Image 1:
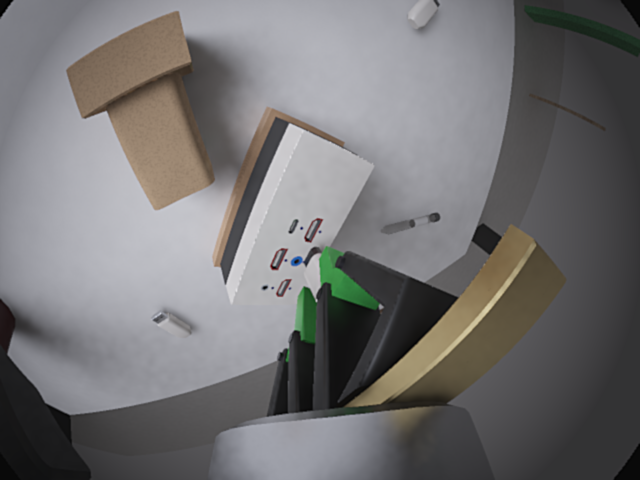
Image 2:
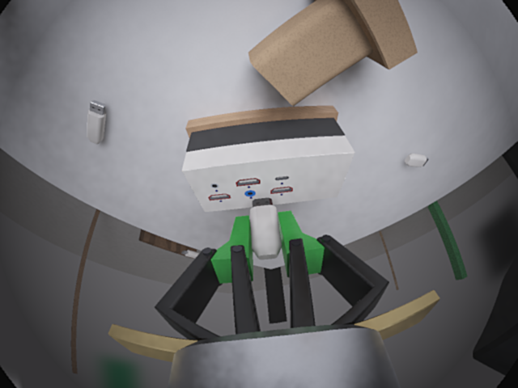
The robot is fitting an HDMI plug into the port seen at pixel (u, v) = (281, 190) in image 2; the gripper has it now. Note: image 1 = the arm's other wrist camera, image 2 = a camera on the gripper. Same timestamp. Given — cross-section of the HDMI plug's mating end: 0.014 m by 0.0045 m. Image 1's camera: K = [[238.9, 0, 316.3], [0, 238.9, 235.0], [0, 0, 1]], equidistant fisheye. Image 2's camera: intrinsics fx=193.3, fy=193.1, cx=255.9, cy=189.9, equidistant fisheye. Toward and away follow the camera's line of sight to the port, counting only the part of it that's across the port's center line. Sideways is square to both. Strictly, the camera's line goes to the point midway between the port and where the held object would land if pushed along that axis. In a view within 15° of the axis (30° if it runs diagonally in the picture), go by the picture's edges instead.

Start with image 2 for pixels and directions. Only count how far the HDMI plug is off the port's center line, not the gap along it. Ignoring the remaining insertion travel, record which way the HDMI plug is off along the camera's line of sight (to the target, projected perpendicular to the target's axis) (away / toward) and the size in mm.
Away, 2.8 mm
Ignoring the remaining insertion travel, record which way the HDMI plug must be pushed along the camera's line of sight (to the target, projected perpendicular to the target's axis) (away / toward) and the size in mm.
Toward, 2.8 mm
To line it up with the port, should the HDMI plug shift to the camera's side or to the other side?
the camera's side
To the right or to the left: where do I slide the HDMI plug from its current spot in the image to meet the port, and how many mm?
To the right, 14.7 mm
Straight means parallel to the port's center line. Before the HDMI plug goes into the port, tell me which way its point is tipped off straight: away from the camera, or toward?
Away
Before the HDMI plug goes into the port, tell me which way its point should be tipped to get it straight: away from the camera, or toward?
Toward
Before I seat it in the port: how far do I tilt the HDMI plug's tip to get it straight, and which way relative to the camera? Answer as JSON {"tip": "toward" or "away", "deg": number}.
{"tip": "toward", "deg": 7}
